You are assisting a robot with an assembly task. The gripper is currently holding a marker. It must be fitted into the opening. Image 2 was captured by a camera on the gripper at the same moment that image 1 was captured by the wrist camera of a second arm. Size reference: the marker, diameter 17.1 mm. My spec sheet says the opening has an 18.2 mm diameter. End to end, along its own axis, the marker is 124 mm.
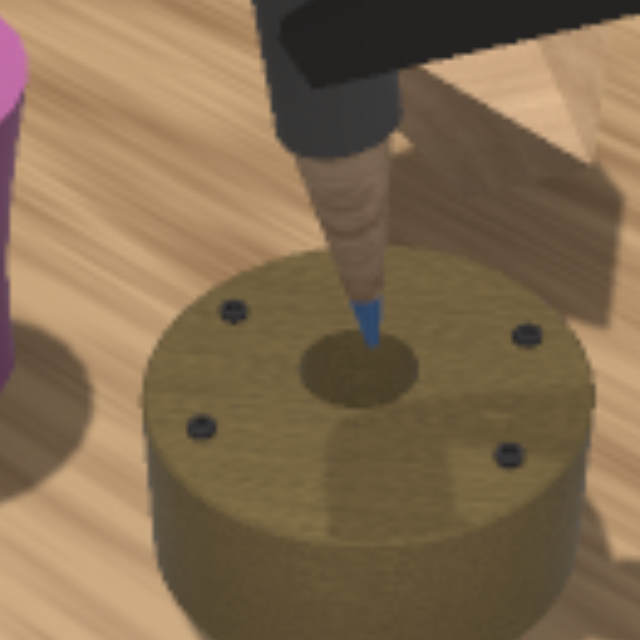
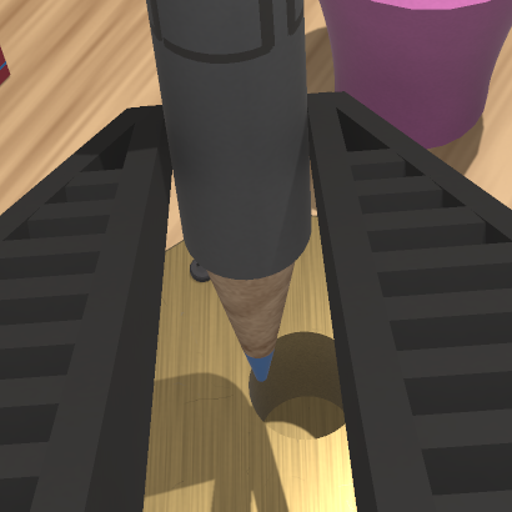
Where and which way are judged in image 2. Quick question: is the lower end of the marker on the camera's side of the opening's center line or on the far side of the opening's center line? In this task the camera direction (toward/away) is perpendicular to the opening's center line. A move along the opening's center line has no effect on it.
camera's side
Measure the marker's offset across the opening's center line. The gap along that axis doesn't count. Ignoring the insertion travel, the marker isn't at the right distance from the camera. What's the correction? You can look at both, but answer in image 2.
Move it farther from the camera.
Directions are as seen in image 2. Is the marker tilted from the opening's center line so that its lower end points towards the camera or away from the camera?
towards
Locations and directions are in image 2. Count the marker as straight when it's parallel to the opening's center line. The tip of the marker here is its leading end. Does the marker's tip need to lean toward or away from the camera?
It needs to lean away from the camera.
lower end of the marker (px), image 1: (372, 343)
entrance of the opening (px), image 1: (358, 368)
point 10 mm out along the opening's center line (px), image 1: (359, 315)
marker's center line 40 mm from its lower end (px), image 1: (335, 102)
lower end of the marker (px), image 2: (261, 376)
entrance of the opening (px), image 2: (304, 384)
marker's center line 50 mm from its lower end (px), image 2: (240, 162)
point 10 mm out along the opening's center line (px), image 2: (303, 358)
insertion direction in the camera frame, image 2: [0.06, 0.63, 0.77]
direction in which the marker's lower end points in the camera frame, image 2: [0.06, 0.73, 0.68]
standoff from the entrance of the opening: 1.0 cm
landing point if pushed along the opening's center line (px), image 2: (264, 402)
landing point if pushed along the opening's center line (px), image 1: (372, 398)
